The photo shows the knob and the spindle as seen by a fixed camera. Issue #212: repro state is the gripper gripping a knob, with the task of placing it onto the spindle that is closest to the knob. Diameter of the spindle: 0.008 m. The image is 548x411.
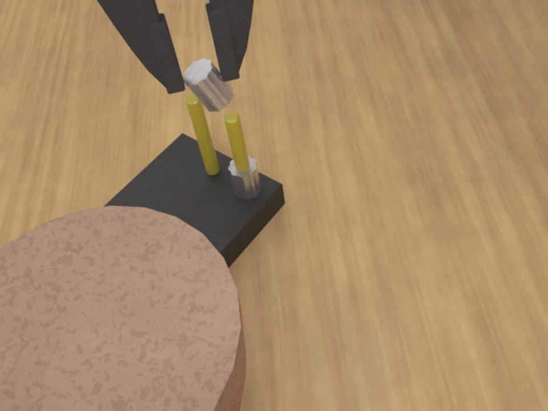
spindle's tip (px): [231, 116]
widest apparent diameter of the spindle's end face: 12 px
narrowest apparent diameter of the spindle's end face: 8 px
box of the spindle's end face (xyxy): [225, 111, 237, 120]
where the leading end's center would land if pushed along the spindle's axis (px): [223, 115]
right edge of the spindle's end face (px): [237, 114]
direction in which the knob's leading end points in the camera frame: [0.44, 0.49, 0.75]
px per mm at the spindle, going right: 2.0
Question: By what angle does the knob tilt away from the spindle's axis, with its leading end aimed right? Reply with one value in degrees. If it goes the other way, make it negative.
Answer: +21
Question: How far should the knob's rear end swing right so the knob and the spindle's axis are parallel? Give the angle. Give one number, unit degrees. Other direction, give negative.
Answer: +21
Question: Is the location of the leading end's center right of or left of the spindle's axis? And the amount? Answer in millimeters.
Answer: left, 4 mm
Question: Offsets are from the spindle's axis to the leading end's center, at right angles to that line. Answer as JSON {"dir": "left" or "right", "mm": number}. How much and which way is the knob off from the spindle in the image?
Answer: {"dir": "left", "mm": 4}
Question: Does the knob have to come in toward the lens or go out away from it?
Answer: in
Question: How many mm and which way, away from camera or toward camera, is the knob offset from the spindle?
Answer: 2 mm away from the camera.
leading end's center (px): [219, 99]
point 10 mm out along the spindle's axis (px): [228, 100]
